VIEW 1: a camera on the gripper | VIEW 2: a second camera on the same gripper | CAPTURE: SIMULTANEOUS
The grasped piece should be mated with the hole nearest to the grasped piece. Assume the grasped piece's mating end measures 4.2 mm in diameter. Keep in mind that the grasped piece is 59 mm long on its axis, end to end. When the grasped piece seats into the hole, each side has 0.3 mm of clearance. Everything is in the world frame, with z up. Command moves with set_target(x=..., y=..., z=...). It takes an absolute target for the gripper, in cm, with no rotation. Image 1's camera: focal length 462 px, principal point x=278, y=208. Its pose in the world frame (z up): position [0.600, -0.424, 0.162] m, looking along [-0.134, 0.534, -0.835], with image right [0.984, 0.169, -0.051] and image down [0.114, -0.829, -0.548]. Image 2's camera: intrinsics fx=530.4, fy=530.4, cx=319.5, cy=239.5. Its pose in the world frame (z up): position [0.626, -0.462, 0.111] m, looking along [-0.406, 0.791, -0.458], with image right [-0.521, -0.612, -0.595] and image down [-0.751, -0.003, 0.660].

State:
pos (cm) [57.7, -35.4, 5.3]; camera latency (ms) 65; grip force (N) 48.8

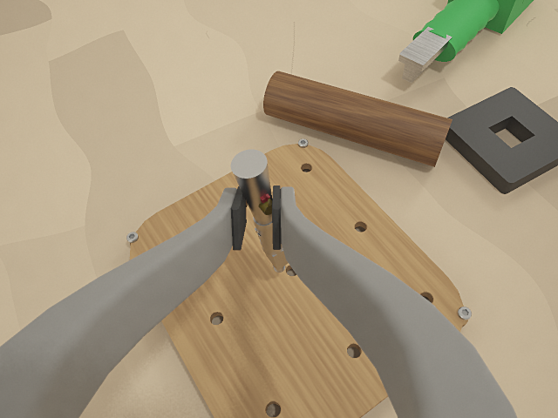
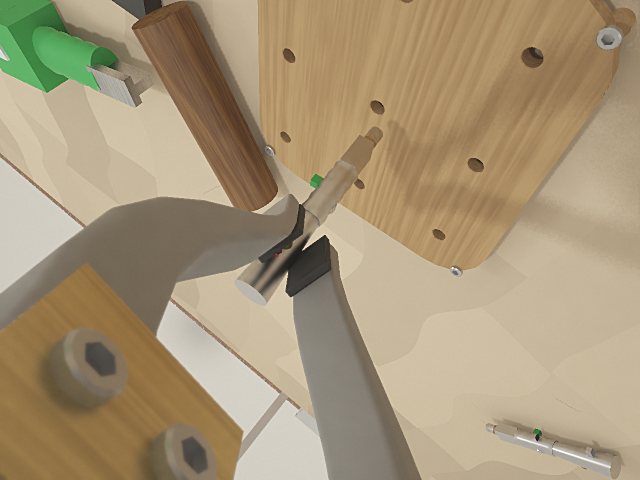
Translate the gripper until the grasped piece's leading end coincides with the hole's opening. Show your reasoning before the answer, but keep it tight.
Now at [57.7, -35.4, 5.3]
Move by [0.4, 0.3, -0.8]
x: 57.7 + 0.4 = 58.1
y: -35.4 + 0.3 = -35.1
z: 5.3 - 0.8 = 4.5
So: set_target(x=58.1, y=-35.1, z=4.5)
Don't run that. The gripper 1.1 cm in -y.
set_target(x=57.7, y=-36.5, z=5.3)
